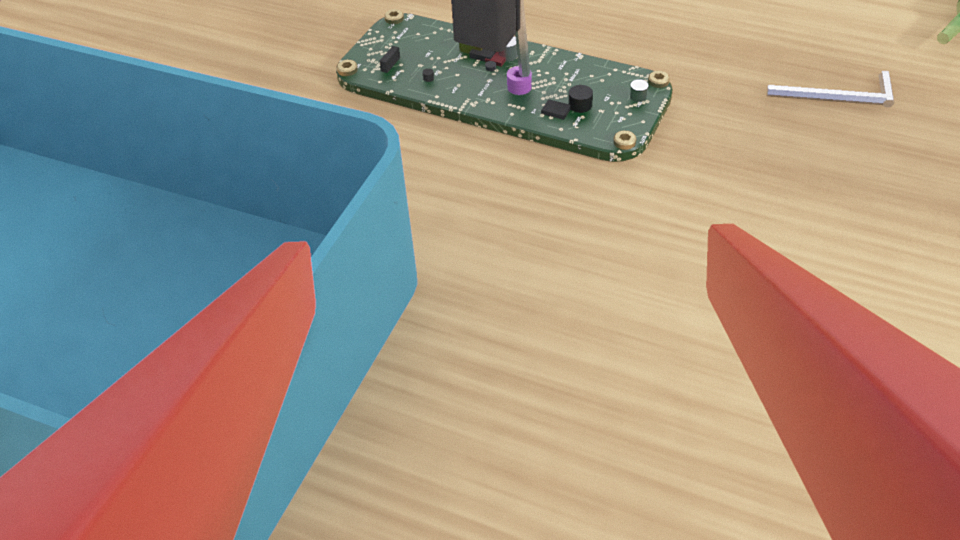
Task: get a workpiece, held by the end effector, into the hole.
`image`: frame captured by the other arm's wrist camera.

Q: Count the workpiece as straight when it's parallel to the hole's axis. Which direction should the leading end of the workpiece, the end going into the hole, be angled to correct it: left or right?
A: left
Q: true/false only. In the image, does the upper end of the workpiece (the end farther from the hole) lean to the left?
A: true
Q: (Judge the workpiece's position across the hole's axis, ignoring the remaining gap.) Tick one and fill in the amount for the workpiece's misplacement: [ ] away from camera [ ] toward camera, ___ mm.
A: Toward camera, 0.8 mm
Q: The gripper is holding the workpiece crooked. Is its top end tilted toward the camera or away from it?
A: toward
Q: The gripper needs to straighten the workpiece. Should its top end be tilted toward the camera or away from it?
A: away
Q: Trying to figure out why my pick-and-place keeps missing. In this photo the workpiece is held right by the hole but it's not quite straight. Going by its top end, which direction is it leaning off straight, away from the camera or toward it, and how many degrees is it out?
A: Toward the camera, 5°
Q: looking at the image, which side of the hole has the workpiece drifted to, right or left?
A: right
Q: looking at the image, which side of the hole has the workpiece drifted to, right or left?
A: right
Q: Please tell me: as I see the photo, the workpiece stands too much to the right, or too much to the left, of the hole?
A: Too much to the right
